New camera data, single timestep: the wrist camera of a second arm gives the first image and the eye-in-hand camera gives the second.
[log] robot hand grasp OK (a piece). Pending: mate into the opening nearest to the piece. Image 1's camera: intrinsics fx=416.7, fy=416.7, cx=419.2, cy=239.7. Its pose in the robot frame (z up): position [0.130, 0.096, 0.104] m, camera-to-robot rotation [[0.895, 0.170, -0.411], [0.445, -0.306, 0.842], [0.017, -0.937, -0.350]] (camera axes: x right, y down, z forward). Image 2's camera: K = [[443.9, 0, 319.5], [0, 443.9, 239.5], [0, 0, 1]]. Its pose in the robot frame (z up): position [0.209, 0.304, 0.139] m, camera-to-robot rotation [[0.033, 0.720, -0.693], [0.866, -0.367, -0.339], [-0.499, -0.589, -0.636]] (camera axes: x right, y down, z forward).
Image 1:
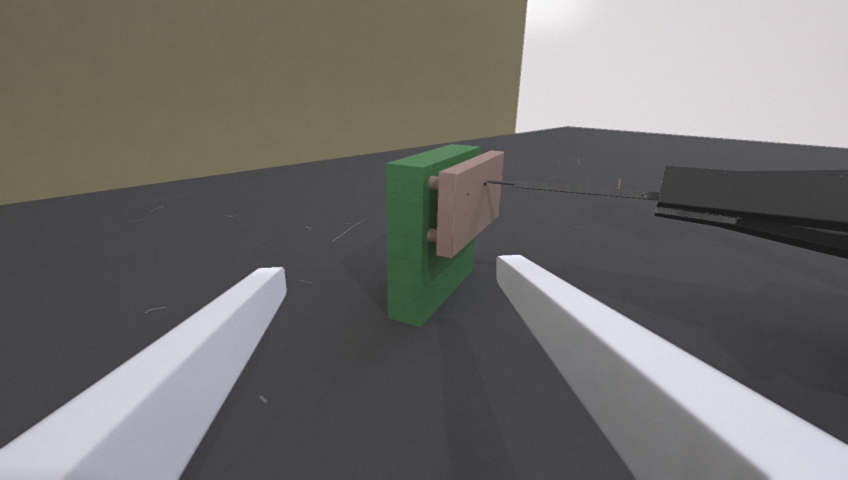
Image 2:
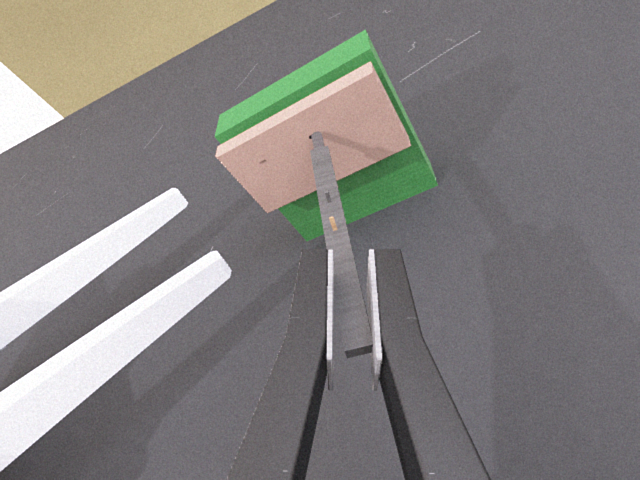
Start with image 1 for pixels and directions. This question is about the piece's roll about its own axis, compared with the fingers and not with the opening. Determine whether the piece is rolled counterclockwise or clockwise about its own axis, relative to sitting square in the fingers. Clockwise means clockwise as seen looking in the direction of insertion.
counterclockwise
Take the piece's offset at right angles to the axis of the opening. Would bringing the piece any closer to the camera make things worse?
No
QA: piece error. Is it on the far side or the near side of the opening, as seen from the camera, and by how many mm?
Far side, 1.1 mm
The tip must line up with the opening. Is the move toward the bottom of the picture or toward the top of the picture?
down
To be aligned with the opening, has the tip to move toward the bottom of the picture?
yes
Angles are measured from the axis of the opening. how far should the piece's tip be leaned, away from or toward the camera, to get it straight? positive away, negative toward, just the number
+5.0°
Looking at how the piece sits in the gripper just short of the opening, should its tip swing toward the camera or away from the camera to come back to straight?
Its tip should swing 5.0° away from the camera.
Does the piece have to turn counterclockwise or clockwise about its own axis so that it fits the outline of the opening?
counterclockwise
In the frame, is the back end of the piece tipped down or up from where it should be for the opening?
up
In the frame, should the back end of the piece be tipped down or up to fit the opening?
down
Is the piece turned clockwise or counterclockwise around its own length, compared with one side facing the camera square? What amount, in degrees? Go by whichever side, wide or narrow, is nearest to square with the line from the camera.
Can't tell exactly from this view: probably between 25.0 degrees clockwise and 29.0 degrees counterclockwise. I'd look again from closer, or from another side.
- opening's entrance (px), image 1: (484, 184)
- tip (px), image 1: (487, 181)
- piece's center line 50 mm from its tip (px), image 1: (615, 192)
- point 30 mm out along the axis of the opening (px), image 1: (557, 193)
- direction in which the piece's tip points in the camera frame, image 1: [-0.93, -0.13, 0.34]
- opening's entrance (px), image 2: (314, 135)
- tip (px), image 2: (316, 132)
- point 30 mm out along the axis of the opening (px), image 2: (316, 192)
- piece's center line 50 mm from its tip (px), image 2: (336, 231)
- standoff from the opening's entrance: 0.6 mm
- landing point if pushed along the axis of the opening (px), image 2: (316, 131)
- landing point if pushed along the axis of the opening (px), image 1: (486, 181)
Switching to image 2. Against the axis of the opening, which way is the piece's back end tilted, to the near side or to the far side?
near side
